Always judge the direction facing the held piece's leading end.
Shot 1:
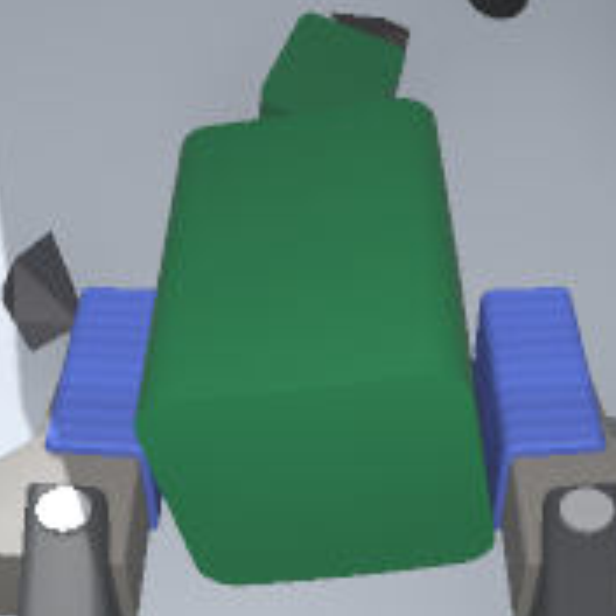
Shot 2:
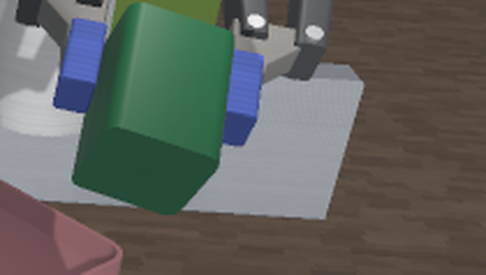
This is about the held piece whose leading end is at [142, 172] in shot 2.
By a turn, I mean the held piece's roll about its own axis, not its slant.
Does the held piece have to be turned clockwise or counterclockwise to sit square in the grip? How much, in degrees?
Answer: counterclockwise, 10°
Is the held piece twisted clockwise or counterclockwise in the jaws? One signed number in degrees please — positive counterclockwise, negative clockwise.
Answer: -10
